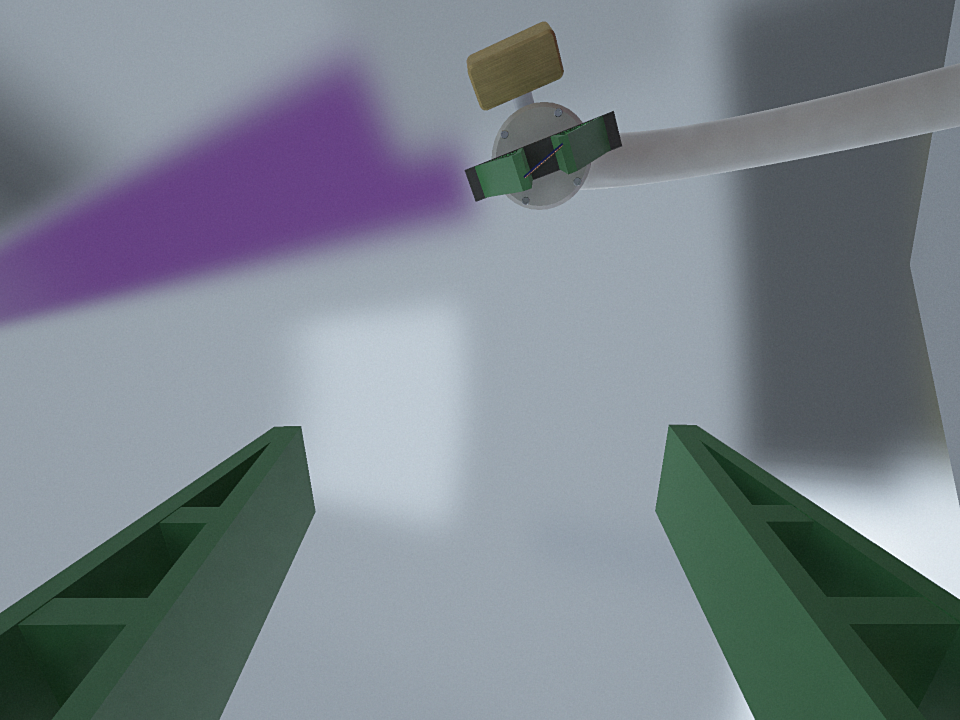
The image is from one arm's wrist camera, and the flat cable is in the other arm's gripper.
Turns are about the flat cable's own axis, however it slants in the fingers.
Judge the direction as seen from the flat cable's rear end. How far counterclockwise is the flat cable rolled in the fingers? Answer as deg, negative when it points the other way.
-20
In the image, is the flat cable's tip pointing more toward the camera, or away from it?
toward
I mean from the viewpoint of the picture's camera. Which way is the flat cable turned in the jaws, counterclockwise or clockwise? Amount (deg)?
20 deg counterclockwise
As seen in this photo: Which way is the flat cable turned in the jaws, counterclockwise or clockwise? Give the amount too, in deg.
20 deg counterclockwise
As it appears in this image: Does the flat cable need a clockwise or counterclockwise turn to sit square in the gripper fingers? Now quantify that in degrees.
20 deg clockwise
